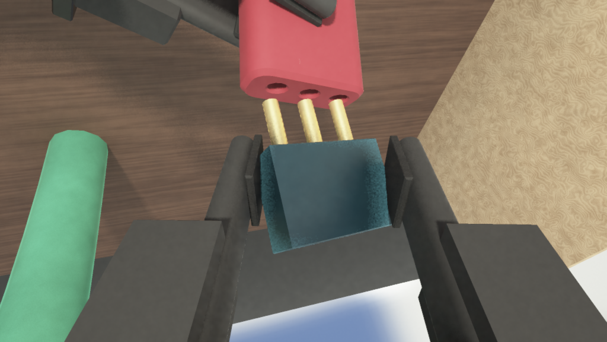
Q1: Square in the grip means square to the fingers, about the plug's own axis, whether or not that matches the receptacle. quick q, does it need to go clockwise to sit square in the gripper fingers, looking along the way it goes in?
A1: no

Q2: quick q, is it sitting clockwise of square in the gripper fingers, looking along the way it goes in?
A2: yes

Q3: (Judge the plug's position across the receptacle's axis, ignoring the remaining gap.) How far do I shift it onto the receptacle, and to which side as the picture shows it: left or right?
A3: 2 mm to the right

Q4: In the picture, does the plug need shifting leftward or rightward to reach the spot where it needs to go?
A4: It needs shifting rightward.

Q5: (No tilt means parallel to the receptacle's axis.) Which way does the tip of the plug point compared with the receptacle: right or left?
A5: Left

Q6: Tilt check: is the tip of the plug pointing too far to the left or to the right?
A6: left

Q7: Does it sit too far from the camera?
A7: No.

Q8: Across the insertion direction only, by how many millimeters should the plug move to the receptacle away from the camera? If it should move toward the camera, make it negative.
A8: +7 mm
